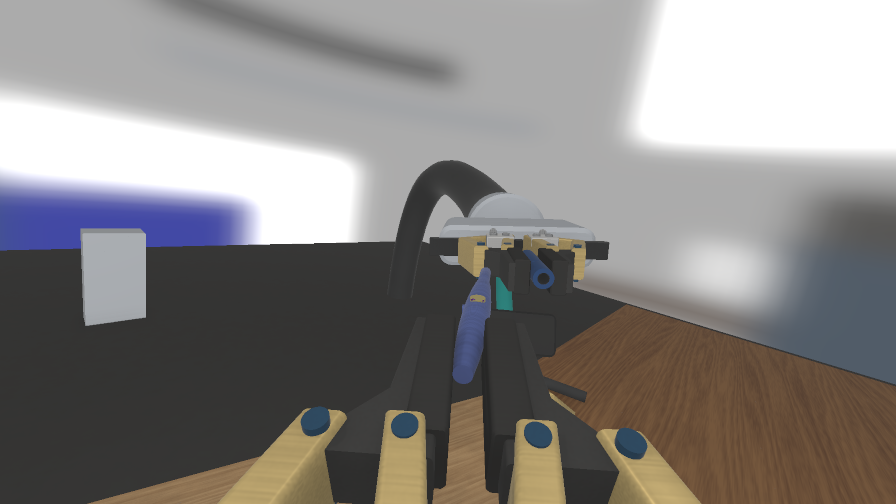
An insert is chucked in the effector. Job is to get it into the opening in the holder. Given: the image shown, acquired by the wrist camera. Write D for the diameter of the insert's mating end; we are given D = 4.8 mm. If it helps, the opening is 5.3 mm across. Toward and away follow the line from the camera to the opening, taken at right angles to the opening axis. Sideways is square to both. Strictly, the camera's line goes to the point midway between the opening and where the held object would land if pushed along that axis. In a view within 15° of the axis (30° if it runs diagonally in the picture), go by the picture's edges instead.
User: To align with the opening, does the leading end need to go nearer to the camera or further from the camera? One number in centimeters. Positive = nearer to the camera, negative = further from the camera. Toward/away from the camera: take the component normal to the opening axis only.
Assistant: -1.50

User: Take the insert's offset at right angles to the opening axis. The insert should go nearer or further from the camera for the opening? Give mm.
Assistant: Further, 15.0 mm.

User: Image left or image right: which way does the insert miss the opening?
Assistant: Image left

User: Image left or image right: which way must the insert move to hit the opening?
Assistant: Image right

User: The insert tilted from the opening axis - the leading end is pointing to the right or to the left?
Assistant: right

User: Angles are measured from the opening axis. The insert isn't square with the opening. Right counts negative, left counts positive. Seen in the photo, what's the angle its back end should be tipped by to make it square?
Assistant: -7°
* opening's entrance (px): (543, 278)
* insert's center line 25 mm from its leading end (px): (481, 290)
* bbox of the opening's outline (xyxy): [537, 273, 549, 284]
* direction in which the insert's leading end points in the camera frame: [0.16, -0.21, 0.96]
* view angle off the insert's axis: 17°
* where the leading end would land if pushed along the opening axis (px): (485, 271)
